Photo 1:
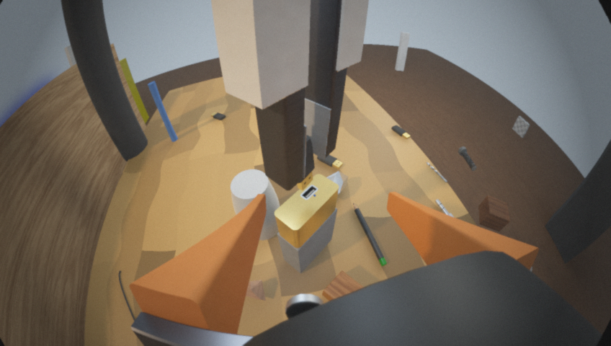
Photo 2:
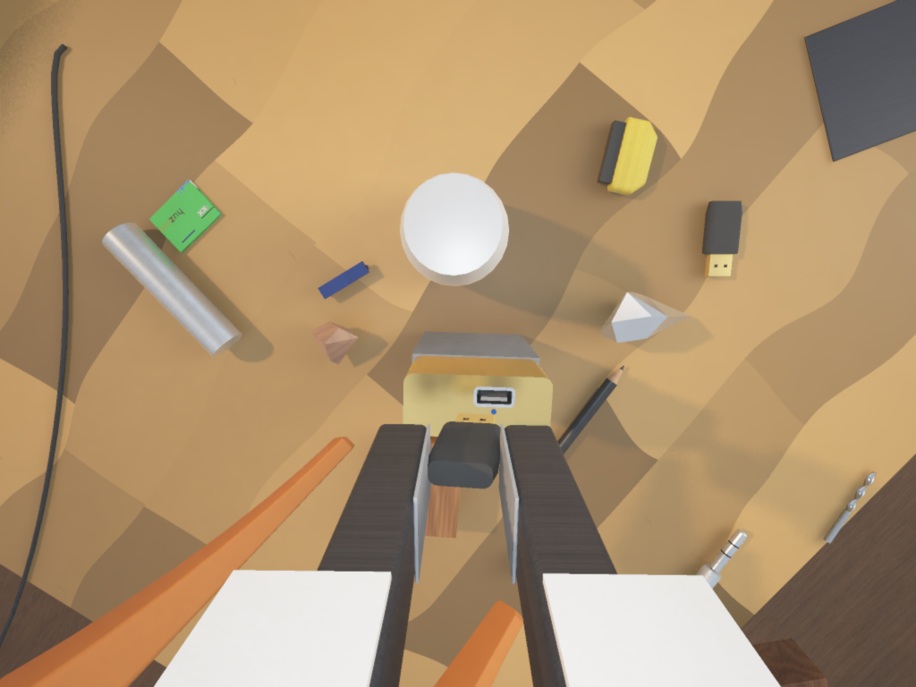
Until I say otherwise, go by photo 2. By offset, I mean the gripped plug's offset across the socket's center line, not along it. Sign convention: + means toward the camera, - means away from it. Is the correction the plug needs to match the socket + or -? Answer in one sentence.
The correction is +.
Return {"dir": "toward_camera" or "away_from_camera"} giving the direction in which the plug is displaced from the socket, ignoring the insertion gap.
{"dir": "away_from_camera"}
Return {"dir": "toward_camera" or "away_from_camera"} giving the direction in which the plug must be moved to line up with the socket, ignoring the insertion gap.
{"dir": "toward_camera"}
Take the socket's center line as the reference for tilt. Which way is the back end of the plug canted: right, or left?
It's canted left.
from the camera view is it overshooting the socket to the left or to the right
to the left
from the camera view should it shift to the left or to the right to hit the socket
to the right
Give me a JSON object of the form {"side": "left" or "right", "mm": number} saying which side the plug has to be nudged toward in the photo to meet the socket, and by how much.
{"side": "right", "mm": 7.4}
